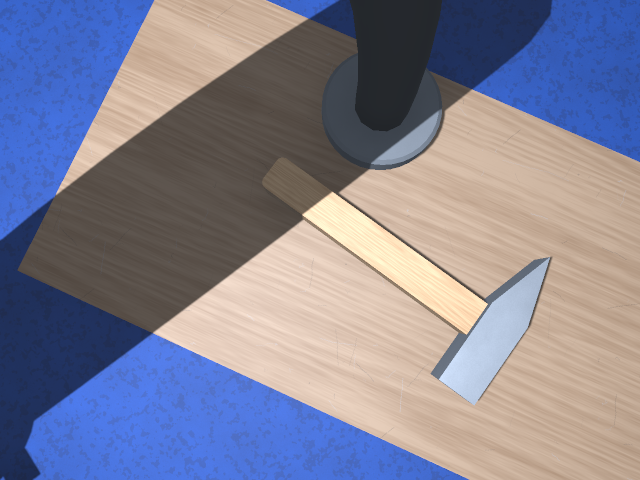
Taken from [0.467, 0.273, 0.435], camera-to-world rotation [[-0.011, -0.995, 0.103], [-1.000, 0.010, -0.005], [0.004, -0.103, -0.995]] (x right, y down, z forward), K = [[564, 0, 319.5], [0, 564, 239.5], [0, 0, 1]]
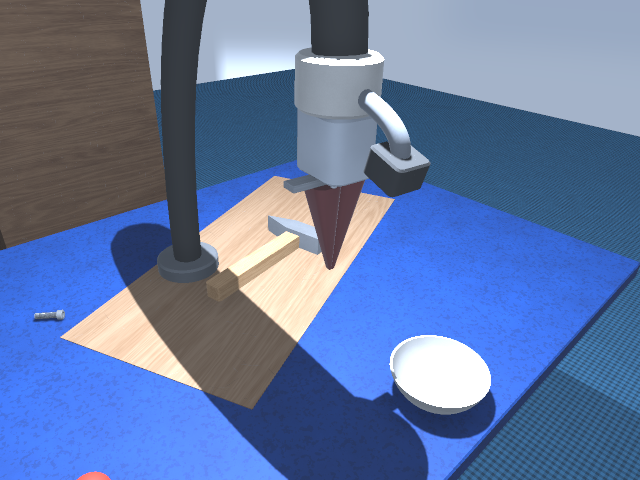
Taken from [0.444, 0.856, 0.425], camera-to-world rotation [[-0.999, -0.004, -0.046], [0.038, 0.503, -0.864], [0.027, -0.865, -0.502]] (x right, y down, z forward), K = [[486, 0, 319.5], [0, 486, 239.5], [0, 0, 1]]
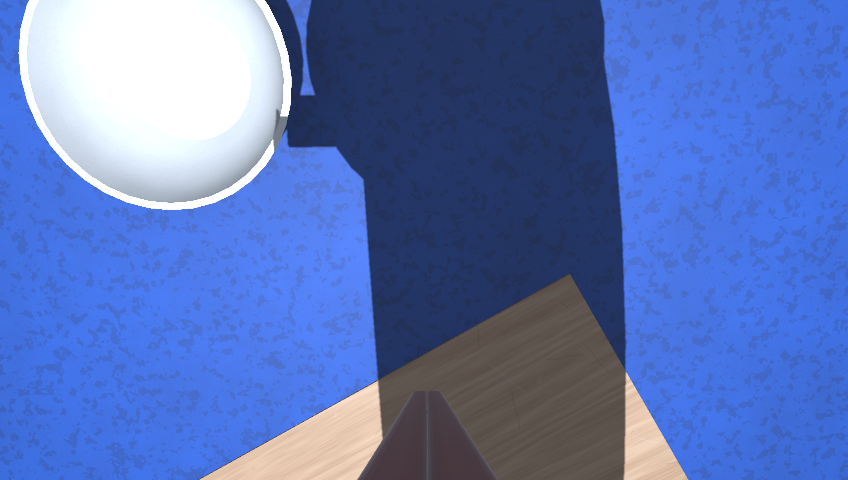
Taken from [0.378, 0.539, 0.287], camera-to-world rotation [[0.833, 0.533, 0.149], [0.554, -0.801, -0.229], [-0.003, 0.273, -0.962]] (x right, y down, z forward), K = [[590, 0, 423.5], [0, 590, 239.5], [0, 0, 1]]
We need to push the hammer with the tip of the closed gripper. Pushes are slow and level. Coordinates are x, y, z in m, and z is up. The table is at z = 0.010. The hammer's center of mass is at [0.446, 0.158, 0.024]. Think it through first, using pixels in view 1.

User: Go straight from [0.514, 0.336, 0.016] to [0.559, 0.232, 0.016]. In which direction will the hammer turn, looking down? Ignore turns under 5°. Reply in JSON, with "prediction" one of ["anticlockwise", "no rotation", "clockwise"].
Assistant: Center of mass: [476, 327]
Path: [232, 236] to [369, 176]
Looking along the push, its line passes 0.133 m left of the center of mass.
Pushing on the left turns it clockwise.
Answer: {"prediction": "clockwise"}
